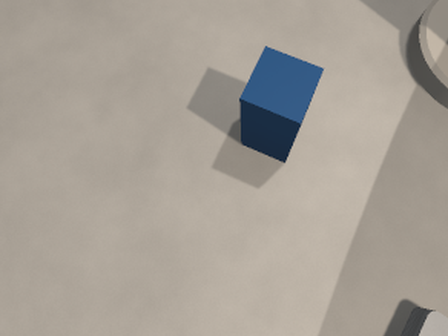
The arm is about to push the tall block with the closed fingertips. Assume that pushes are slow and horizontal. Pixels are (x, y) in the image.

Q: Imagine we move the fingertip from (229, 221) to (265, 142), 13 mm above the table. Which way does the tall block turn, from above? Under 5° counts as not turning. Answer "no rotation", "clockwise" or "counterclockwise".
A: no rotation
